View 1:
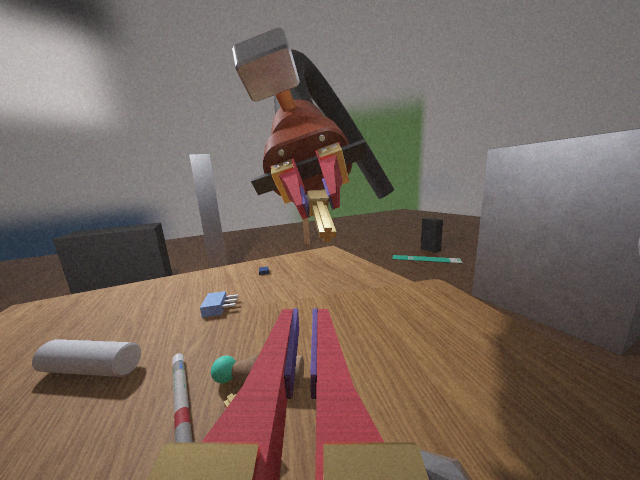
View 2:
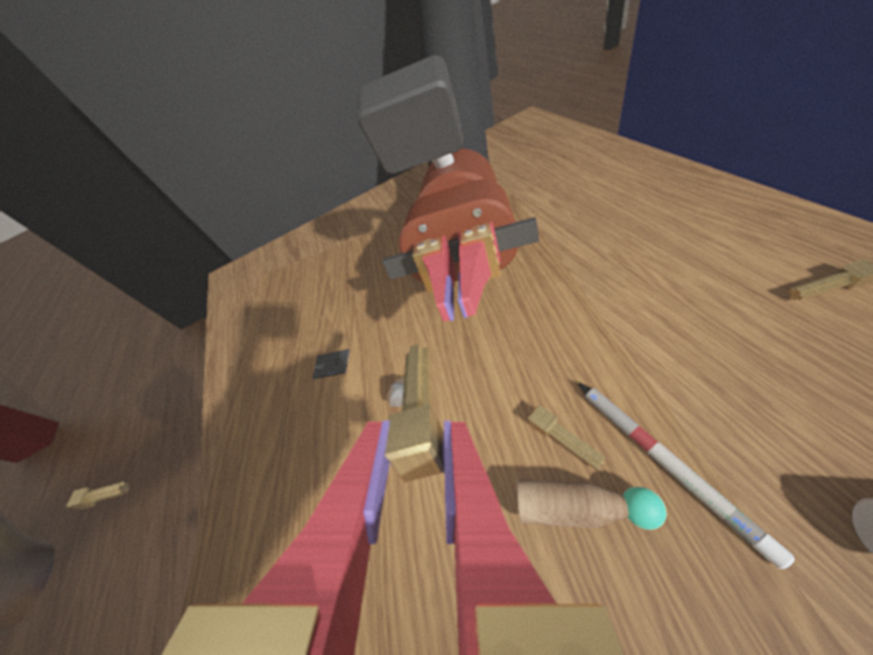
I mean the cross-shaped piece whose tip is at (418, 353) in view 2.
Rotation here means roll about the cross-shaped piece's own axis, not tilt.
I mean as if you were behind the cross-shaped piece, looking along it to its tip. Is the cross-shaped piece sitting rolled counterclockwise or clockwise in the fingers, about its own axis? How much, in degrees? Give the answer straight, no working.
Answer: 19° counterclockwise
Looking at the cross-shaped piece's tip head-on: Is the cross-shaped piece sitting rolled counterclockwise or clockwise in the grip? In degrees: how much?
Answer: 19° clockwise
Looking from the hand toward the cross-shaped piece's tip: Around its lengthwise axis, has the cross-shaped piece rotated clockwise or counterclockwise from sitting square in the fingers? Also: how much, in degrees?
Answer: 19° counterclockwise
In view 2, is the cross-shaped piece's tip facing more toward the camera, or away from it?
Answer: Away
